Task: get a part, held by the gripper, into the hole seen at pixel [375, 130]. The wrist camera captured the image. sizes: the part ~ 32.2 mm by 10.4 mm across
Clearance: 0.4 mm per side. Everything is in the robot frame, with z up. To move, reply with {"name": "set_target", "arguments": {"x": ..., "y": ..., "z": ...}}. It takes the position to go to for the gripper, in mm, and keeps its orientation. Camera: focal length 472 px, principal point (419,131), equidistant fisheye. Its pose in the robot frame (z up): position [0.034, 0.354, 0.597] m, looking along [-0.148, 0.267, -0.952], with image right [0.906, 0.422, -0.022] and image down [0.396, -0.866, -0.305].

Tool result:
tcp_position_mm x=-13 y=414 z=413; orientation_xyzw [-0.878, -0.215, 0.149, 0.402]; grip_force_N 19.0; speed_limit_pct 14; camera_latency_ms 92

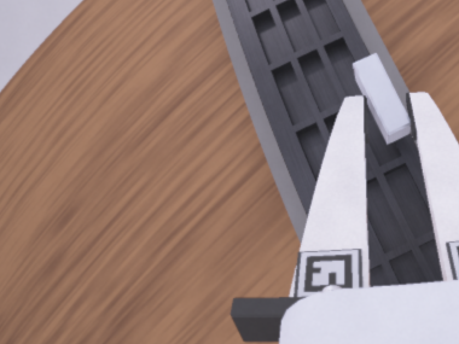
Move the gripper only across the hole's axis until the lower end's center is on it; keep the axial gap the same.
{"name": "set_target", "arguments": {"x": -14, "y": 407, "z": 413}}
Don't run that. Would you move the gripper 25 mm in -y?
{"name": "set_target", "arguments": {"x": -13, "y": 389, "z": 413}}
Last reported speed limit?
14%
